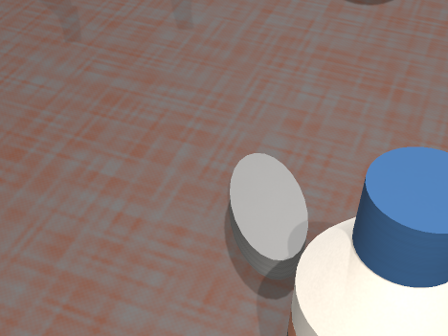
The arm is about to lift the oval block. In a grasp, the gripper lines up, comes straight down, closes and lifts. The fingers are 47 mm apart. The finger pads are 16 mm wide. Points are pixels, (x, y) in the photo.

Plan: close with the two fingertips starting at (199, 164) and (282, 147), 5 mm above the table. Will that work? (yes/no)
no
